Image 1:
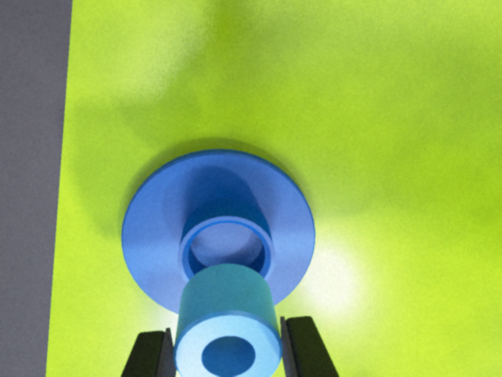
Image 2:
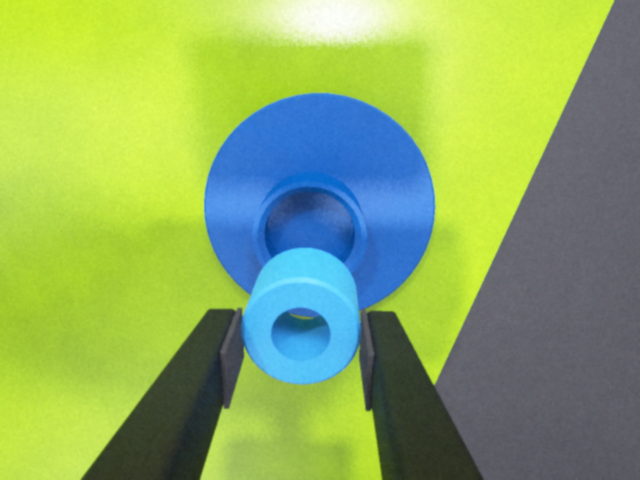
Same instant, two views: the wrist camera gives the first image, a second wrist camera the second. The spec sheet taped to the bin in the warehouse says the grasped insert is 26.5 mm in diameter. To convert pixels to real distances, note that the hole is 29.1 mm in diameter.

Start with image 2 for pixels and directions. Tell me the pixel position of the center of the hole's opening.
(309, 238)
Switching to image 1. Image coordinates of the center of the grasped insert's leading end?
(226, 302)
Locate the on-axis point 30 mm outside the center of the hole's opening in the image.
(228, 316)
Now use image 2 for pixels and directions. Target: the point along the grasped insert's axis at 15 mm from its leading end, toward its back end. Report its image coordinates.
(302, 324)
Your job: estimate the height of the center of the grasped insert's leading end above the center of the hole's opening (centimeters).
3.11 cm
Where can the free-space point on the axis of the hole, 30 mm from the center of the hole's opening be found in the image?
(305, 273)
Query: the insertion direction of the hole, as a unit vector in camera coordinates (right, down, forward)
[0.01, -0.31, 0.95]
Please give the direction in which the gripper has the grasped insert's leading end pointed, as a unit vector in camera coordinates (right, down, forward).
[0.02, -0.31, 0.95]
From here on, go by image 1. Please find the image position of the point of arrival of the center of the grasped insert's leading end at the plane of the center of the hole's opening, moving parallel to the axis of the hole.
(225, 246)
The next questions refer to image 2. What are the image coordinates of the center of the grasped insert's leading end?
(305, 296)
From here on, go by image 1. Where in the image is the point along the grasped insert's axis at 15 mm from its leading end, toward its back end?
(228, 341)
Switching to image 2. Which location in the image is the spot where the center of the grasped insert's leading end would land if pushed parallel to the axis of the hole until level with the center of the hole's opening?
(309, 255)
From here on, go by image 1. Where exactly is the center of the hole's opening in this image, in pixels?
(226, 260)
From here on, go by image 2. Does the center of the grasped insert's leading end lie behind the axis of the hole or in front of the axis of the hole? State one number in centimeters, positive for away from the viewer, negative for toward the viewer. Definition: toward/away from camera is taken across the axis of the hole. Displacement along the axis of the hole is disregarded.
+0.57
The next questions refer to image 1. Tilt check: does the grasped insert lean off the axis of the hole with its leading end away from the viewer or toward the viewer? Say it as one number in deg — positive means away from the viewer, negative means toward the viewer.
0
